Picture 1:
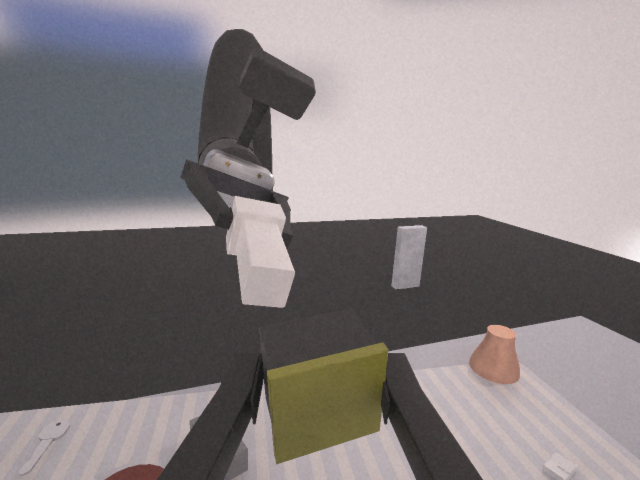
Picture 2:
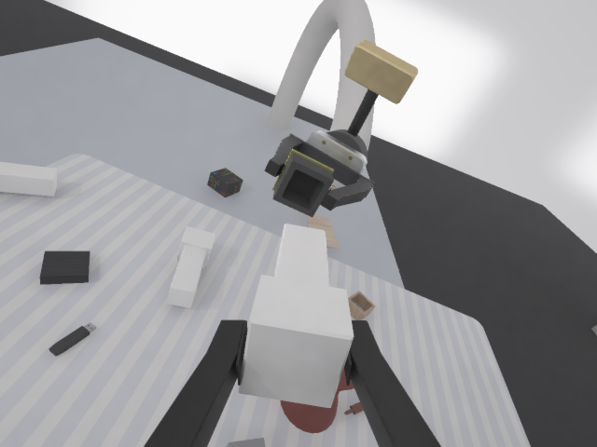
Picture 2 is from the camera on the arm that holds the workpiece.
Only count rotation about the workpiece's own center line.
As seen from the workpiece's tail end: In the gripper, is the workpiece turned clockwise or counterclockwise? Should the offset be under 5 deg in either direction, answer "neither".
Clockwise

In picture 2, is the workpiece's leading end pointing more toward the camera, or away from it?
Away

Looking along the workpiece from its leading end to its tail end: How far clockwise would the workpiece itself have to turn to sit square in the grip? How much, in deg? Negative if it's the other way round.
10

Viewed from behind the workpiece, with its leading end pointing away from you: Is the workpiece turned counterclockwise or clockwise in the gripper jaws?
Clockwise
